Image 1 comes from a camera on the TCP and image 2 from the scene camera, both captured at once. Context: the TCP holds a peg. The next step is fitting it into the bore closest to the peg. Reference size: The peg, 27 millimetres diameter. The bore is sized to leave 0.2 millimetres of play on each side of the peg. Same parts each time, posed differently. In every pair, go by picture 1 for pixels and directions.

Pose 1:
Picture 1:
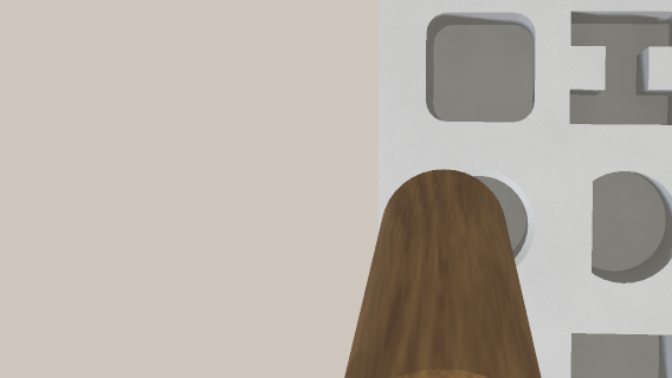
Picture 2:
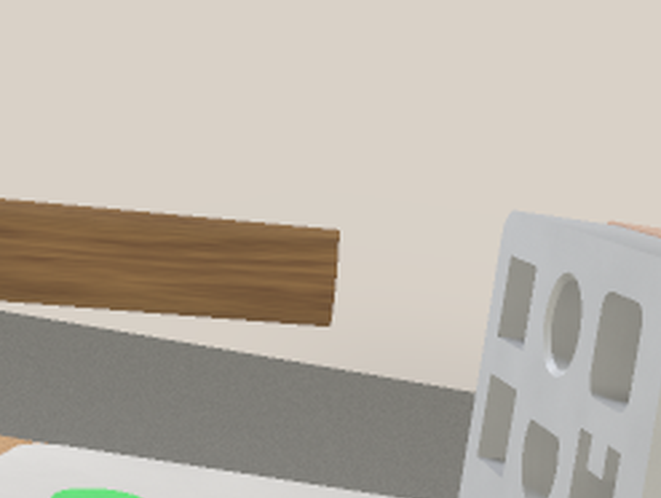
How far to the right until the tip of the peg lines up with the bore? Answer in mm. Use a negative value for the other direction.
5.6
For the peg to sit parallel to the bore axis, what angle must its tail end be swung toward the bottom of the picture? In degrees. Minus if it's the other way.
-10
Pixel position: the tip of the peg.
(443, 230)
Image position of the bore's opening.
(478, 225)
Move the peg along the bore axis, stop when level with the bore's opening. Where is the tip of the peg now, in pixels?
(458, 212)
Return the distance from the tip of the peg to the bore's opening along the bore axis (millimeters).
69.5 mm

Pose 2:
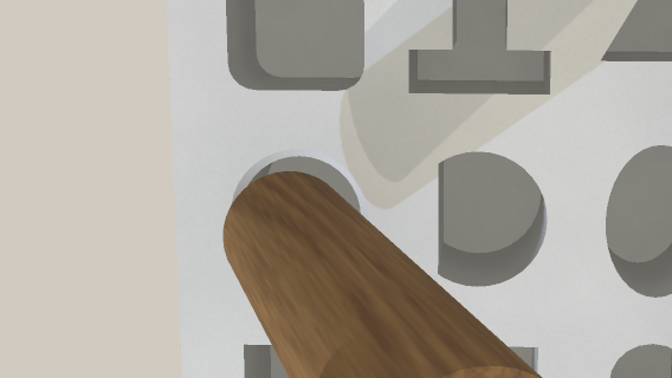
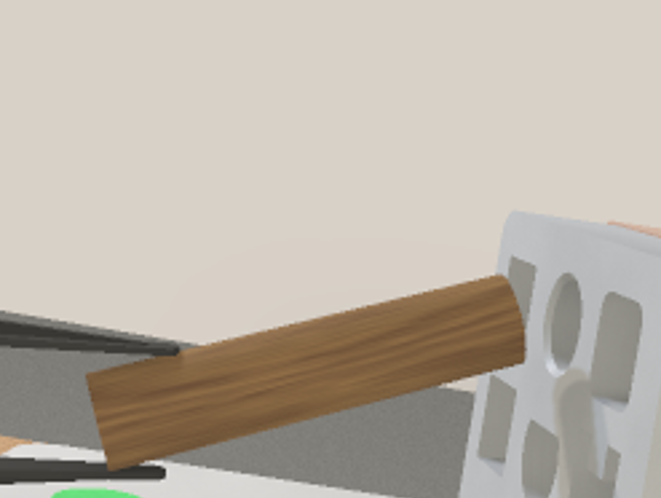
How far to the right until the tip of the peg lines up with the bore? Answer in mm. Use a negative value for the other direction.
-0.2
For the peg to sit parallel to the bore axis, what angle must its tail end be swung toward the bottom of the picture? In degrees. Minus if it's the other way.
-1
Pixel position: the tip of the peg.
(287, 233)
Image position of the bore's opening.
(299, 217)
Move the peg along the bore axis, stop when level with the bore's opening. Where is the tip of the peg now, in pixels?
(300, 217)
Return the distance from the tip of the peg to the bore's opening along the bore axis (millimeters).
16.0 mm
